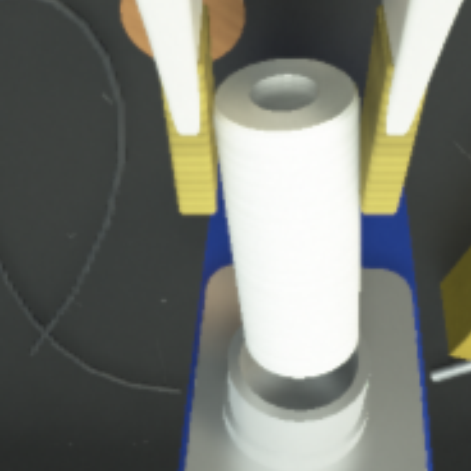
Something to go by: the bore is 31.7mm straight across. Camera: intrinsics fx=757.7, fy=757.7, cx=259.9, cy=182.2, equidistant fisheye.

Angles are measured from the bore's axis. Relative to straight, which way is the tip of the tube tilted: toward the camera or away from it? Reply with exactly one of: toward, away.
toward

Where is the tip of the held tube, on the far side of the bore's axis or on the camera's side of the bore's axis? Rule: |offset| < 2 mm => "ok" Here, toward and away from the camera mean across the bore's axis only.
ok

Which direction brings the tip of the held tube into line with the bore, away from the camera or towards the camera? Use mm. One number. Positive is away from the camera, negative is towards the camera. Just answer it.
-1.0
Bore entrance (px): (299, 358)
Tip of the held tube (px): (301, 331)
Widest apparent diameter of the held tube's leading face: 113 px
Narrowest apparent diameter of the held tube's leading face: 85 px
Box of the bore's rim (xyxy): [239, 311, 358, 410]
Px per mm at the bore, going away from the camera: 3.1
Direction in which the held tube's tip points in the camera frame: [0.08, 0.78, 0.62]
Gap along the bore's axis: 11.2 mm
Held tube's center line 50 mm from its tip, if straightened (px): (311, 192)
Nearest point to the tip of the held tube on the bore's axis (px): (300, 335)
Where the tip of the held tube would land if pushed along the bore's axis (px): (299, 355)
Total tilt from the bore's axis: 8°
